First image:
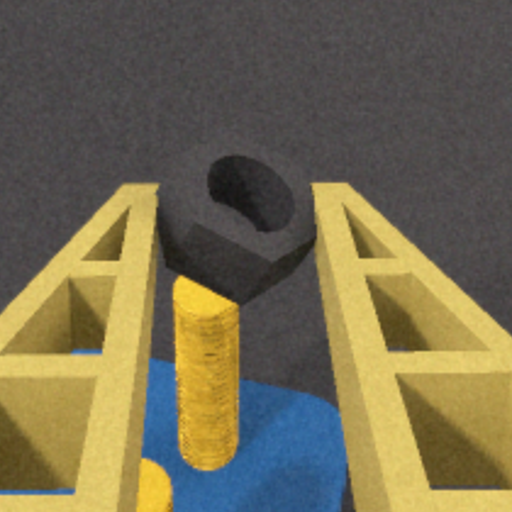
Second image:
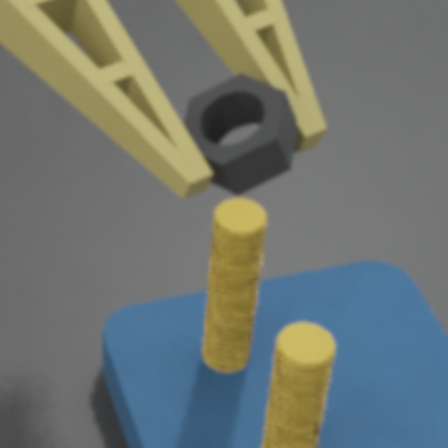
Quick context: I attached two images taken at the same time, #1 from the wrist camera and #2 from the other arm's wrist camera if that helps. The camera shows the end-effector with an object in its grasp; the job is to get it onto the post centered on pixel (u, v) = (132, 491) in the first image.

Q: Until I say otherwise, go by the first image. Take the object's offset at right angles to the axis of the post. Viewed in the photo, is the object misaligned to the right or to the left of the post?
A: Right
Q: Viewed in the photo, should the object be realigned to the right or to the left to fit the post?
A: Left
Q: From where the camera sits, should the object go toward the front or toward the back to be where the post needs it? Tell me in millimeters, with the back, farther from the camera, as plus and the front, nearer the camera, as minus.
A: -15.3 mm
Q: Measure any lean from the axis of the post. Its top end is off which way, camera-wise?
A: Toward the camera.
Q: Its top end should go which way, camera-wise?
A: Away from the camera.
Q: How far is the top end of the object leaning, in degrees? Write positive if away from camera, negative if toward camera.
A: -5°
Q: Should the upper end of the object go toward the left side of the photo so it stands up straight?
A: Yes
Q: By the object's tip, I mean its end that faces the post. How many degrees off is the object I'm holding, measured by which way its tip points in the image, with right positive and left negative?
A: -23°
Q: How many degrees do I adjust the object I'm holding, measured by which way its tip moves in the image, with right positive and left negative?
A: 23°
